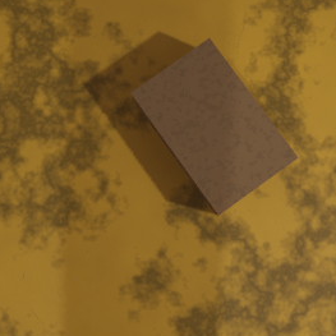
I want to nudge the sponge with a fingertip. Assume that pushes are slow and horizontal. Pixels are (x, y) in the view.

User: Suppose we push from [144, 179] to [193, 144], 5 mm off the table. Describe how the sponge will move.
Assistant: It slides along with almost no turn.
